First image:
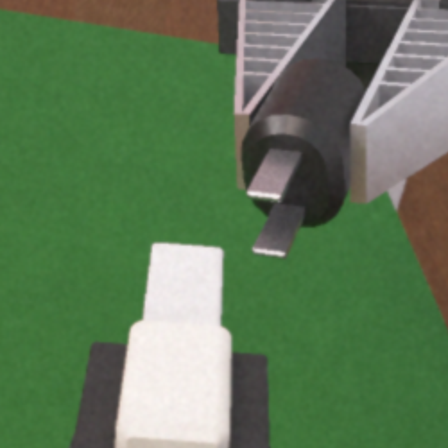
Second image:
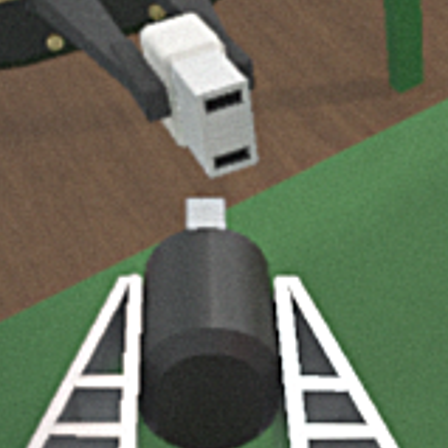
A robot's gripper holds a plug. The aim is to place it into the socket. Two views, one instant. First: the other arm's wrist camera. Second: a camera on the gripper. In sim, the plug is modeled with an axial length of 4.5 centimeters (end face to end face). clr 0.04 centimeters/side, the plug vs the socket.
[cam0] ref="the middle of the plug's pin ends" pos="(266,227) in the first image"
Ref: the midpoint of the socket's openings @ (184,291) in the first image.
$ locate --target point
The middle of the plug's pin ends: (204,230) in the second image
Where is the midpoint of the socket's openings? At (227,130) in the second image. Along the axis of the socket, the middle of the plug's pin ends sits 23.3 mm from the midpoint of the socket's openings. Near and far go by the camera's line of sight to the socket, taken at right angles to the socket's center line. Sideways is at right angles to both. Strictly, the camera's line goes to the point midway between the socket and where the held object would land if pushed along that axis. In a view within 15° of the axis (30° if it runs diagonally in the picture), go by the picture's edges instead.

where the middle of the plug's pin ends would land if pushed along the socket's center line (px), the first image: (268,320)
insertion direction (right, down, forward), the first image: [-0.03, 0.48, -0.87]

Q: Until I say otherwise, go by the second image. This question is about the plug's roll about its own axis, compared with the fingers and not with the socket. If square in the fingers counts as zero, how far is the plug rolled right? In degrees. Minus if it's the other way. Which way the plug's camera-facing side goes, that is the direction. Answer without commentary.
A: 0.0

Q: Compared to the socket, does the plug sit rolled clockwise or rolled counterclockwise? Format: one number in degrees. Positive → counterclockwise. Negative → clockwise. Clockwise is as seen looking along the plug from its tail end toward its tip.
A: -10.5

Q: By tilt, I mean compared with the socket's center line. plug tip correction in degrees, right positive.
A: -16.4
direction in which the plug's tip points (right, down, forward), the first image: [-0.33, 0.44, -0.83]
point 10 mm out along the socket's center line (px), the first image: (187,249)
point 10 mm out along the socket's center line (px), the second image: (245,152)
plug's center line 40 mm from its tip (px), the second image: (209,383)
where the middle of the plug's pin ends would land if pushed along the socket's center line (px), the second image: (167,171)
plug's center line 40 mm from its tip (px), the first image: (319,117)

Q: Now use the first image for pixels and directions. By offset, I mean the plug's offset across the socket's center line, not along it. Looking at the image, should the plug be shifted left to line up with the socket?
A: Yes

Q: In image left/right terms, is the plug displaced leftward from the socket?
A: No
